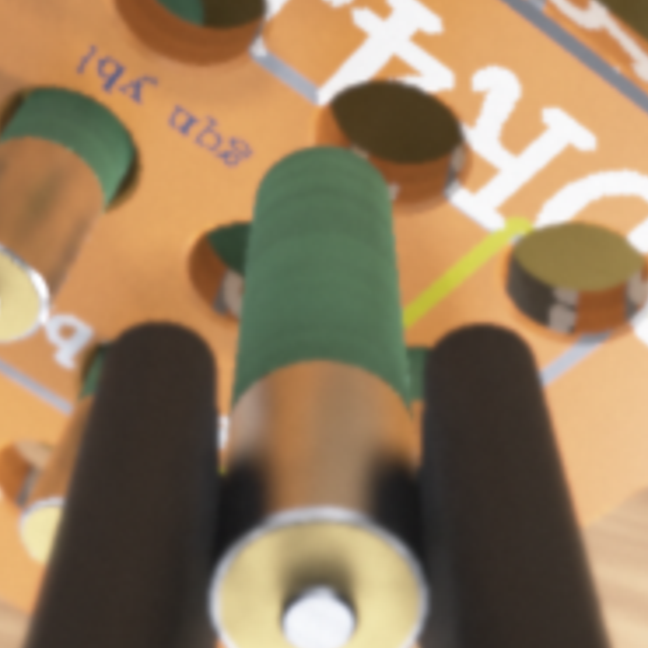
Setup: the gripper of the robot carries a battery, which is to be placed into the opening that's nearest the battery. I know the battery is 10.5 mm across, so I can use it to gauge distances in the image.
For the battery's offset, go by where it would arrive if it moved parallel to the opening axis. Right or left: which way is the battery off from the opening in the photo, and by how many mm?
Left, 3.6 mm
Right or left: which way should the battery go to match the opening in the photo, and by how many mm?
Right, 3.6 mm
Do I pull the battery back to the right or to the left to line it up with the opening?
right
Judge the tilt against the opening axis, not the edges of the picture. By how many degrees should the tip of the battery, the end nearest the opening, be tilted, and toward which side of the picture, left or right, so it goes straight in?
8° to the right
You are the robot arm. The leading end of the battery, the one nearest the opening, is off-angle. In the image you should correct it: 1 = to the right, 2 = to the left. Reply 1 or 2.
1
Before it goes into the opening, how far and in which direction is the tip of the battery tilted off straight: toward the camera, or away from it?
15° away from the camera
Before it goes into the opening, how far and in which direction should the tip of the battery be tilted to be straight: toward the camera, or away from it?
15° toward the camera
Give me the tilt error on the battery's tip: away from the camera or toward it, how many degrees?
Away from the camera, 15°
